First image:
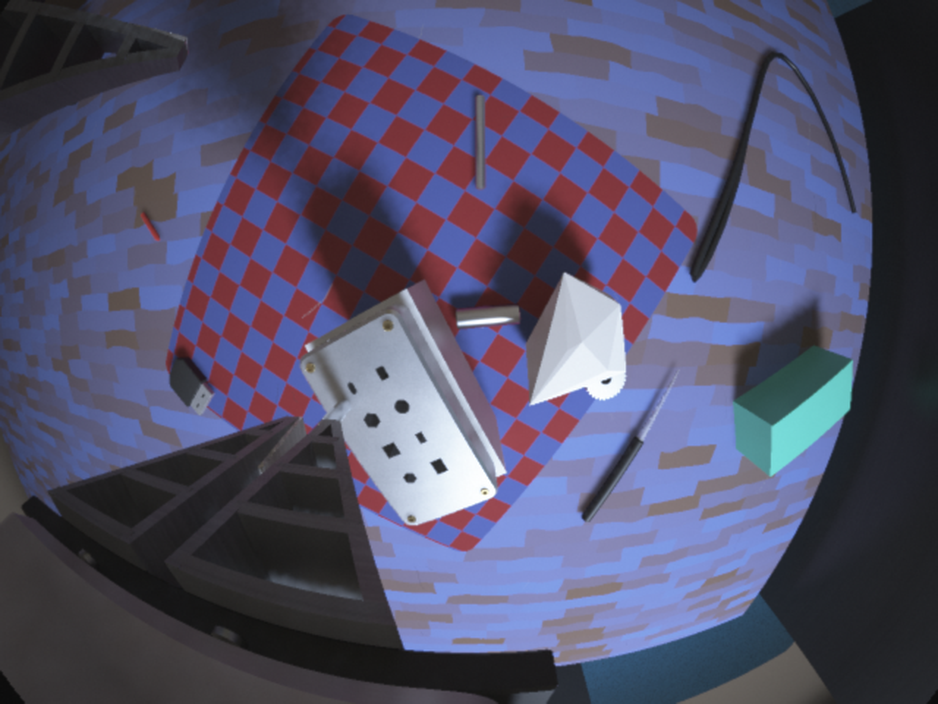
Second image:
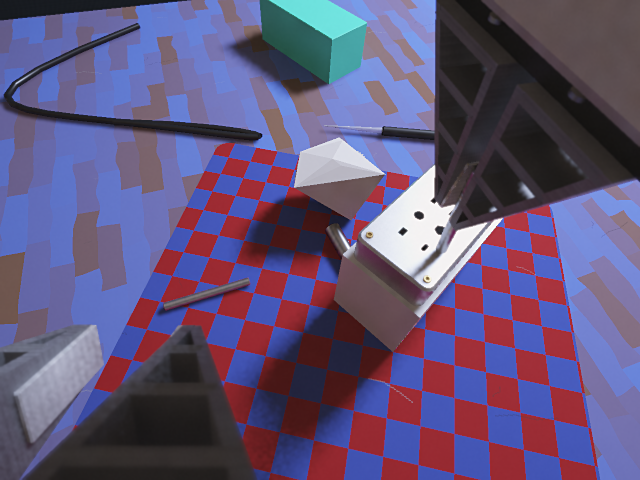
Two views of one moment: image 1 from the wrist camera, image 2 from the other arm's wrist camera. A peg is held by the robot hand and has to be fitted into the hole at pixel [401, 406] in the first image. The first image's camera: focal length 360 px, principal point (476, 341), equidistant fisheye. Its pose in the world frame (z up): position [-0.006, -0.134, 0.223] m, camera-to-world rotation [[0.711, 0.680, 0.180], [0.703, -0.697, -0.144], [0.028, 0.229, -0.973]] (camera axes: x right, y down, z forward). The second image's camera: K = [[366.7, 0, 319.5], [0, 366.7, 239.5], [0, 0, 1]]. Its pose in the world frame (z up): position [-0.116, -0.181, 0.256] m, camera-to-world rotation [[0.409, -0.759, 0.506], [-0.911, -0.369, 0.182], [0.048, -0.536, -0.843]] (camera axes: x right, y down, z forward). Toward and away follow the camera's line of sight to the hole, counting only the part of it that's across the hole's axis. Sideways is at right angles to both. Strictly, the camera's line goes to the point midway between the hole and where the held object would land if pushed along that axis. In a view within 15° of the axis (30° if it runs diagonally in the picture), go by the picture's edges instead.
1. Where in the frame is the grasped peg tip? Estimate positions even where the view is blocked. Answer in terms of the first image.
(344, 405)
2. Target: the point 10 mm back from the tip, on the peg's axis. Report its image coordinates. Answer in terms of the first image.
(336, 414)
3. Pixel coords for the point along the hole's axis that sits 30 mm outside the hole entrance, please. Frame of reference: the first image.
(385, 446)
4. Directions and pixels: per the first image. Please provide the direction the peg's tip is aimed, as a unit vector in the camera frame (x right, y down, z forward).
[-0.05, -0.15, 0.99]
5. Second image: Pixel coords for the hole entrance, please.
(419, 215)
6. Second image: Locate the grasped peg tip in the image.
(441, 249)
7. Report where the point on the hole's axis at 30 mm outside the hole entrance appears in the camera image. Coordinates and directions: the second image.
(436, 177)
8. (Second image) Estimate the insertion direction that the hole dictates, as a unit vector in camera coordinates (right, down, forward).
[-0.05, 0.54, 0.84]
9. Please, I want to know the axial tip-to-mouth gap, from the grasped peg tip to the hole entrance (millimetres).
0.3
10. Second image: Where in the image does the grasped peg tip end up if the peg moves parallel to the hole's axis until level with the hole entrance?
(440, 249)
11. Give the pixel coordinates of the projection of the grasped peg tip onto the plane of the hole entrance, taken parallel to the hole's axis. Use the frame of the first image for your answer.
(344, 405)
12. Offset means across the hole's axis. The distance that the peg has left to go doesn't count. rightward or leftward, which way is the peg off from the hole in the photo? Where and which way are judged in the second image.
rightward
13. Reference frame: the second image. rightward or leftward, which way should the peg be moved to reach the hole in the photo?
leftward
